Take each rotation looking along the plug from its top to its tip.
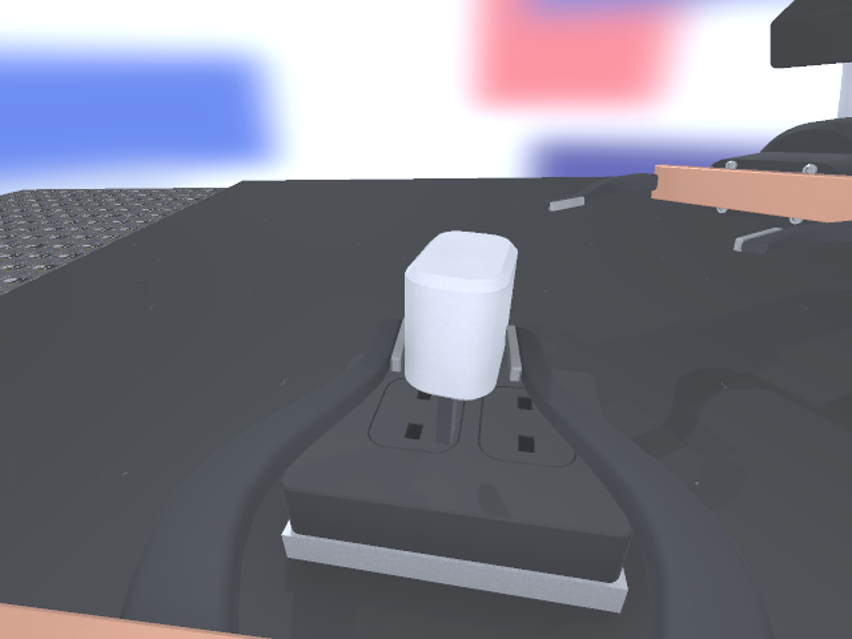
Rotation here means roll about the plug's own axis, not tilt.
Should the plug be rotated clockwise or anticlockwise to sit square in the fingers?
anticlockwise
